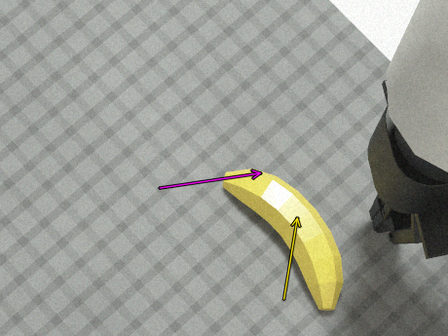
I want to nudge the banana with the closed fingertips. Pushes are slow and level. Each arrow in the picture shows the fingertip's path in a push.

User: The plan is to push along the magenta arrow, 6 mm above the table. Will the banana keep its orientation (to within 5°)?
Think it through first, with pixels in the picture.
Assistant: The push goes from (159, 188) to (260, 173).
In the picture, it goes mostly right.
The center of mass is at (293, 227).
The push's line passes above the center of mass.
Pushing right, above the center of mass, turns it clockwise.
Answer: No
